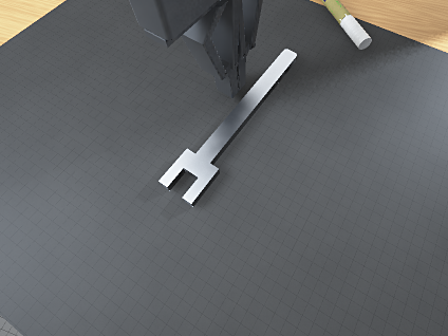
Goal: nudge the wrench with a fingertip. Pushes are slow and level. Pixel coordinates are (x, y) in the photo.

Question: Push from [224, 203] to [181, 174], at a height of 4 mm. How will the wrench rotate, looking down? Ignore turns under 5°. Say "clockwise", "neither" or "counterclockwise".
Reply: clockwise
